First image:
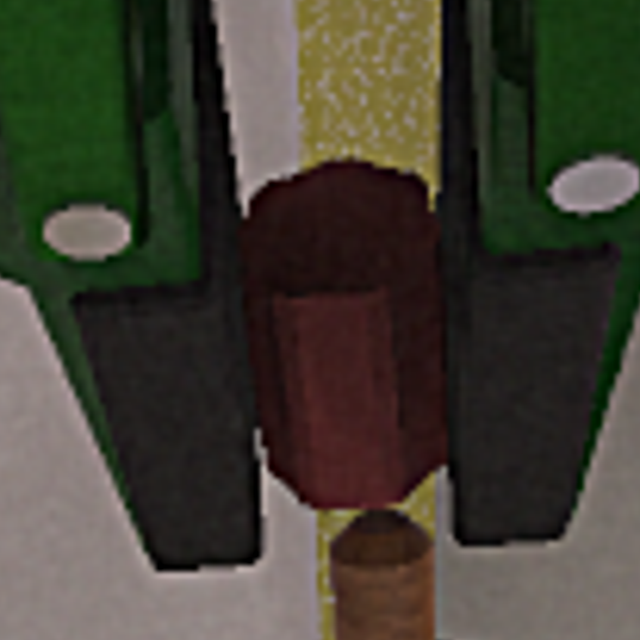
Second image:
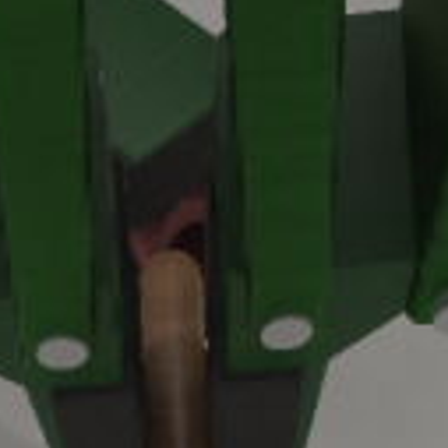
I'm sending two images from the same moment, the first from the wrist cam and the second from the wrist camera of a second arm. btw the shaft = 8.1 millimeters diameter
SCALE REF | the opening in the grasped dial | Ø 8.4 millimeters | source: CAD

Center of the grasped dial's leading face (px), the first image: (359, 447)
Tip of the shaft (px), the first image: (379, 521)
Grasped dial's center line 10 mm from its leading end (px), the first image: (346, 332)
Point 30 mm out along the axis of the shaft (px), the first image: (358, 74)
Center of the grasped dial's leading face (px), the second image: (195, 252)
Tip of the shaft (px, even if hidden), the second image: (169, 268)
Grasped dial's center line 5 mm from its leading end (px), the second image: (182, 229)
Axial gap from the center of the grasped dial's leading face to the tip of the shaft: 0.0042 m
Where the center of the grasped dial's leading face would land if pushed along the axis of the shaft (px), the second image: (196, 274)
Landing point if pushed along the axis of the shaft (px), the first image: (362, 501)

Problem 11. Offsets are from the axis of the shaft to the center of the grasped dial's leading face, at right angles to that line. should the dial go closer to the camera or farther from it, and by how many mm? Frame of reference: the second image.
closer to the camera, 1.3 mm

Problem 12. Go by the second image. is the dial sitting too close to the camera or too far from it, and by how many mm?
too far from the camera, 1.3 mm

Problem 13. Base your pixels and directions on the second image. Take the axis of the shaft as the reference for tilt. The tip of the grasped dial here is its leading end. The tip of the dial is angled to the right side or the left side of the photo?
It is angled to the right side.

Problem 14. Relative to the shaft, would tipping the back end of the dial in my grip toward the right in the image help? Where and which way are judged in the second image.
Yes

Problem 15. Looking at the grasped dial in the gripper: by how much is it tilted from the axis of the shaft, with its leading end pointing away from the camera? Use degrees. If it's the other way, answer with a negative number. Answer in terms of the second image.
-2

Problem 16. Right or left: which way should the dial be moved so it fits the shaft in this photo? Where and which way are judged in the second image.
left
